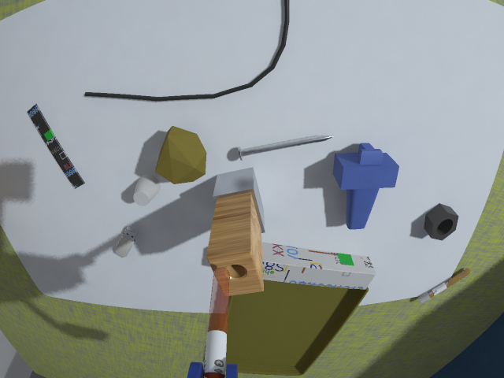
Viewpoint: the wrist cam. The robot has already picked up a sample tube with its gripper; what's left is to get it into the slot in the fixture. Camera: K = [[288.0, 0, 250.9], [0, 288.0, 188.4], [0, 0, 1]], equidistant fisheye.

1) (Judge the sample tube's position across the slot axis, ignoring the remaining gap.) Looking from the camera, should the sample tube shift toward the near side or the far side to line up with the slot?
Far side
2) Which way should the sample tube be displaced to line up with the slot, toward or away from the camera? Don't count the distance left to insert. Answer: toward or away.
away
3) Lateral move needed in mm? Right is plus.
7.6 mm
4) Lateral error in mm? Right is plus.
-7.6 mm
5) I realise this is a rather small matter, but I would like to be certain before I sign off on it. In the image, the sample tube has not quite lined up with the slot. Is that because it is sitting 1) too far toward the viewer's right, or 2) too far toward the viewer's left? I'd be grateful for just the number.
2
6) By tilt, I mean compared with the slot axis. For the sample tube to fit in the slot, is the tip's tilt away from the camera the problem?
No
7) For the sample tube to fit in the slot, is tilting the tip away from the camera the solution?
Yes
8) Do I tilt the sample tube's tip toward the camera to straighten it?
No.
